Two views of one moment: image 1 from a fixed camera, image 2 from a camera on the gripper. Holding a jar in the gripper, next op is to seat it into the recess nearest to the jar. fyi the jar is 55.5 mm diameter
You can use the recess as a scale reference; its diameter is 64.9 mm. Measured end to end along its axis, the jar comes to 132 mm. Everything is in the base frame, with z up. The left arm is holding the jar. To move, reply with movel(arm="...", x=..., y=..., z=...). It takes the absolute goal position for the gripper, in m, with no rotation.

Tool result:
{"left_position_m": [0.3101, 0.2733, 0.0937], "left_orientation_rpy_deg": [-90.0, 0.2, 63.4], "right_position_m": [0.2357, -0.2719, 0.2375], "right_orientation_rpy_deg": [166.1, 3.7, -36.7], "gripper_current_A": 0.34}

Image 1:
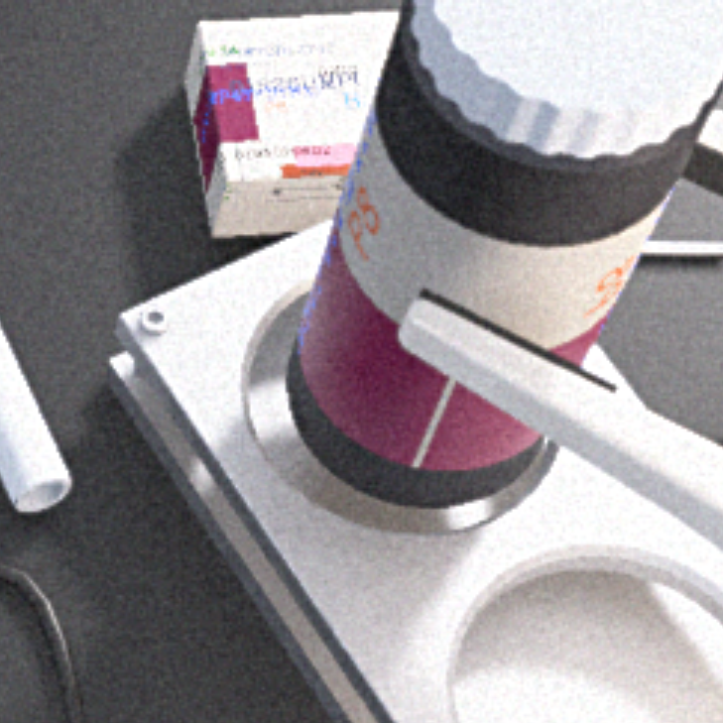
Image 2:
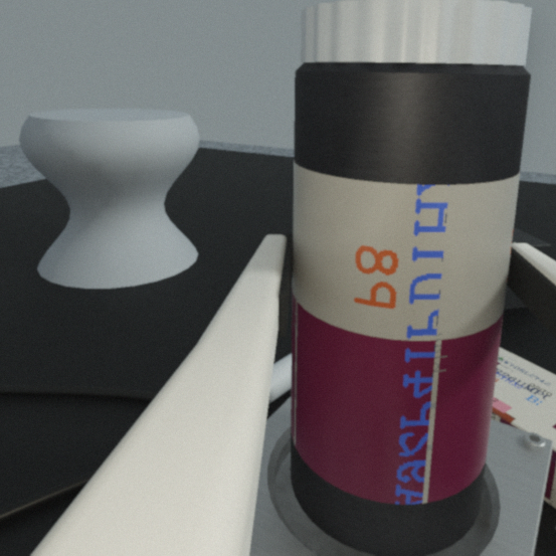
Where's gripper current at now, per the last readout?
0.34 A
